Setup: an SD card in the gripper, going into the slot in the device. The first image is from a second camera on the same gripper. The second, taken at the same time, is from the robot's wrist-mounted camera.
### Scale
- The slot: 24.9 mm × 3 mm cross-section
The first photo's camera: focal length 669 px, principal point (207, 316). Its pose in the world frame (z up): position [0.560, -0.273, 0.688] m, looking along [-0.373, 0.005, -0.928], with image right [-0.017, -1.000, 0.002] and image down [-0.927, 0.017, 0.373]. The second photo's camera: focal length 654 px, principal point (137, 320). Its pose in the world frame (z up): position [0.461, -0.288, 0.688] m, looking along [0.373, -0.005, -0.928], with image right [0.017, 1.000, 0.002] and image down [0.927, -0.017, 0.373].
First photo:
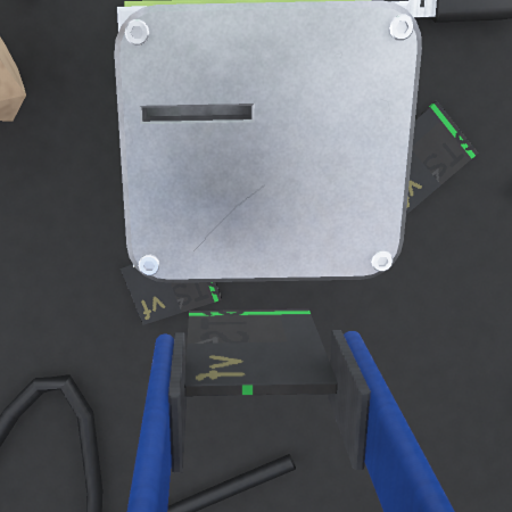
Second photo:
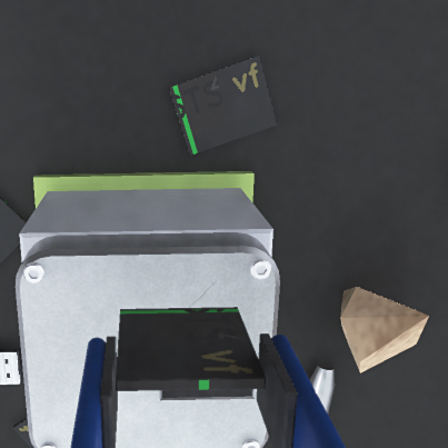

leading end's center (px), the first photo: (248, 314)
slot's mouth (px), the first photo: (197, 113)
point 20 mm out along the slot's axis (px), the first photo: (195, 123)
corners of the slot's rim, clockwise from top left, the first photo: (141, 107), (252, 105), (252, 119), (142, 121)
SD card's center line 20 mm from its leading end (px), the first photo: (255, 356)
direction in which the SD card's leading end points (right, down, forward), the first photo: [0.00, -0.37, 0.93]
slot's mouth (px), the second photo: (207, 393)
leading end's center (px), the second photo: (178, 312)
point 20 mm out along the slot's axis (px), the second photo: (215, 432)
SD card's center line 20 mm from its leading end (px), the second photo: (185, 353)
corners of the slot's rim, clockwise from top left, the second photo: (161, 389), (253, 387), (253, 397), (161, 398)
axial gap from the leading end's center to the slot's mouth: 32.0 mm
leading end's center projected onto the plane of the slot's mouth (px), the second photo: (171, 266)
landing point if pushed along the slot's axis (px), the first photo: (241, 266)
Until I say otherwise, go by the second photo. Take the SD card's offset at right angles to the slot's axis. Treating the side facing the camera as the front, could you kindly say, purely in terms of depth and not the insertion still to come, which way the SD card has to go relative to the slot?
Toward the back
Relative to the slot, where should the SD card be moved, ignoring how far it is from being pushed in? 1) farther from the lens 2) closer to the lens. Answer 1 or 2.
1
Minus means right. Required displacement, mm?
-3.0 mm
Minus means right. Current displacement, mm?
3.0 mm
